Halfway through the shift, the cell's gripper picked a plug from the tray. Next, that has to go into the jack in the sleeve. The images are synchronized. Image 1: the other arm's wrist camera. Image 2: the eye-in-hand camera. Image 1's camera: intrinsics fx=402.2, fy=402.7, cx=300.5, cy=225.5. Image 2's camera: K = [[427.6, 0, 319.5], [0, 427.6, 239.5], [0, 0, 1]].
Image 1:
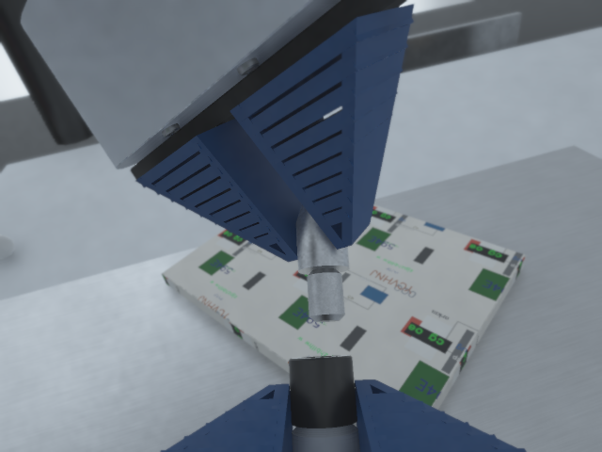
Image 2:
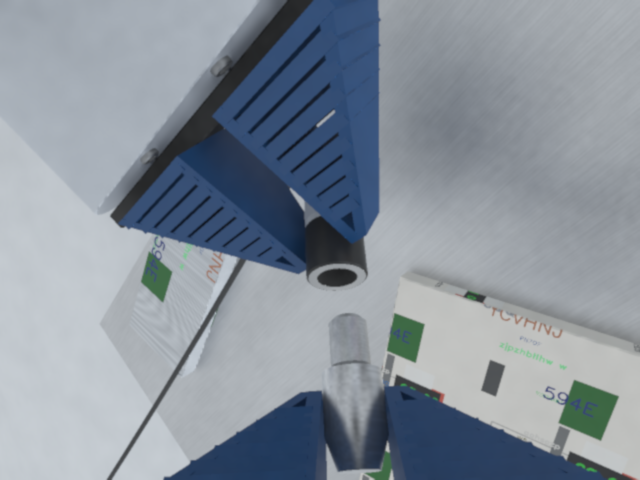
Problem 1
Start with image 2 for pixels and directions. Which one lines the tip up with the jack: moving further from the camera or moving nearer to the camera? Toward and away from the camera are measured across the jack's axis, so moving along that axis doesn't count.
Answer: Nearer

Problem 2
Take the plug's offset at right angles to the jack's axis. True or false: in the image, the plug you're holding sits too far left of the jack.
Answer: False

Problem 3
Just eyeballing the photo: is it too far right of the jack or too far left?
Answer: It's too far right.
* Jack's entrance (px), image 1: [320, 356]
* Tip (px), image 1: [327, 321]
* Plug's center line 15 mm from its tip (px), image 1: [323, 267]
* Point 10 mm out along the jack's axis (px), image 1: [317, 316]
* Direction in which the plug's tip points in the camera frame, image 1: [0.05, 0.96, -0.29]
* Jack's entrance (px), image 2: [337, 277]
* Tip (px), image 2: [347, 318]
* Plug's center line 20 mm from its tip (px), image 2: [353, 398]
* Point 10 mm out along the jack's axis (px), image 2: [339, 313]
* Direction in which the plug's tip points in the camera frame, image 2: [-0.04, -0.84, 0.54]
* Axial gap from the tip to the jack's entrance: 9 mm
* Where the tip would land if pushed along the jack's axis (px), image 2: [344, 287]
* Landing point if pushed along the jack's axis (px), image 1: [329, 355]

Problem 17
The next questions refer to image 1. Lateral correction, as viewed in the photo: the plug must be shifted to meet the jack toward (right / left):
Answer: Left

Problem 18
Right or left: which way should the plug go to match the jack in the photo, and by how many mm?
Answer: Left, 3 mm
